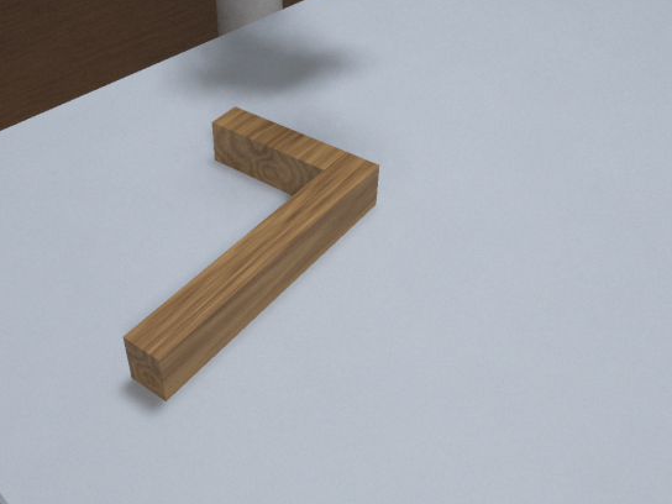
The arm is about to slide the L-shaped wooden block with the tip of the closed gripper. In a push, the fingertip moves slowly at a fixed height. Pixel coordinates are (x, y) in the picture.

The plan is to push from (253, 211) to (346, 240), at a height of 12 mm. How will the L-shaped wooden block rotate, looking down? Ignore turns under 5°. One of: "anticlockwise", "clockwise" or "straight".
clockwise
